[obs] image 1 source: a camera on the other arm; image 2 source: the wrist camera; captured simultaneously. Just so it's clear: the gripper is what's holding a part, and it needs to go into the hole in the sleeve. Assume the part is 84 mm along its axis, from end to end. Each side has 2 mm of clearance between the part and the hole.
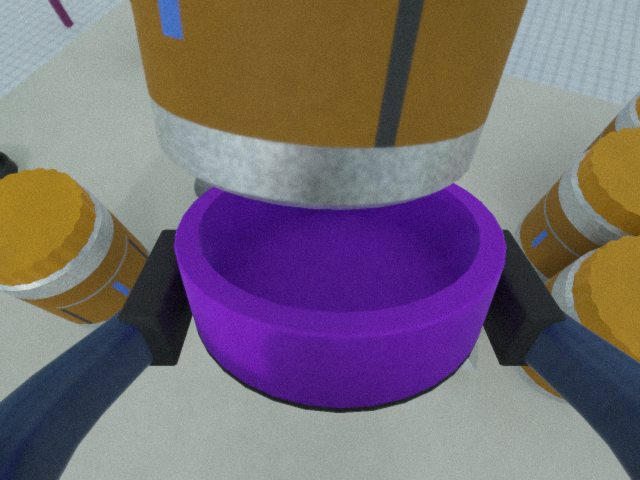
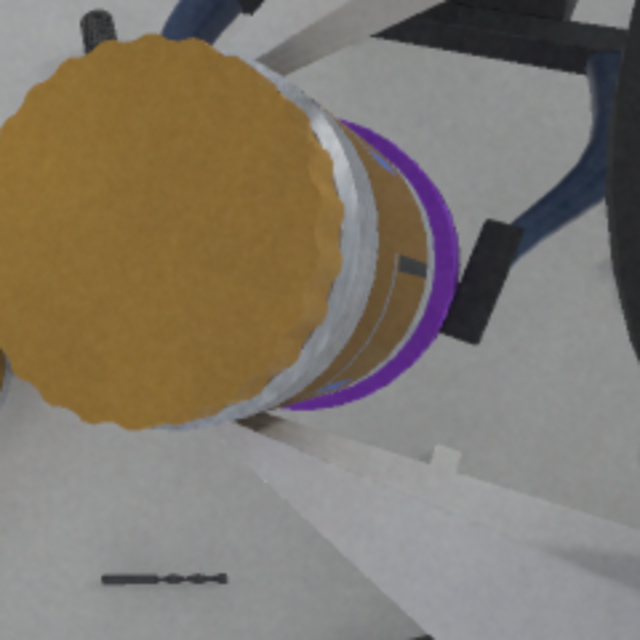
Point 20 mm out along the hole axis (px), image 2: (267, 262)
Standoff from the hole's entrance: 2.09 cm
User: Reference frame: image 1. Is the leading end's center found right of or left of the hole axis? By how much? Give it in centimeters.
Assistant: 0.49 cm left
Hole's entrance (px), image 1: (336, 214)
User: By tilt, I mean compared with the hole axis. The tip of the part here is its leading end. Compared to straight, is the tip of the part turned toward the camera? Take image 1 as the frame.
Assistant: No
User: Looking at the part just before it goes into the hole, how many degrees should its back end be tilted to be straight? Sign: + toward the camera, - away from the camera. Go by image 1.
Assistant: -2°
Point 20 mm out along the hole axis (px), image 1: (338, 137)
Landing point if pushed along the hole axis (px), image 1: (317, 218)
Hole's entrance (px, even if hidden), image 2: (287, 262)
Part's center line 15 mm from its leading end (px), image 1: (321, 62)
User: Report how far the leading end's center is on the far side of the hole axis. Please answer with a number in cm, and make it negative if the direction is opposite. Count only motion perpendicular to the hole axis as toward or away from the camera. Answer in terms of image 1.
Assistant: -0.18
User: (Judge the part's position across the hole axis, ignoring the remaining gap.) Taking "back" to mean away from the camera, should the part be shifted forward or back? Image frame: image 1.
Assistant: back
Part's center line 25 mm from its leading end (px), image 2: (252, 255)
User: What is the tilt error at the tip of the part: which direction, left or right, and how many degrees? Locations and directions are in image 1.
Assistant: Left, 5°
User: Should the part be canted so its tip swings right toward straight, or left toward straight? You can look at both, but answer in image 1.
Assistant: Right
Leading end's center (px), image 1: (316, 136)
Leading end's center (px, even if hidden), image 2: (288, 262)
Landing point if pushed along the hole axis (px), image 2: (307, 263)
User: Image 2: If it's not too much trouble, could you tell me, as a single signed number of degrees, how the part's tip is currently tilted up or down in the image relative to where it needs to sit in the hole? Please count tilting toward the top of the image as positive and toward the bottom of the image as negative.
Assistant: -3°
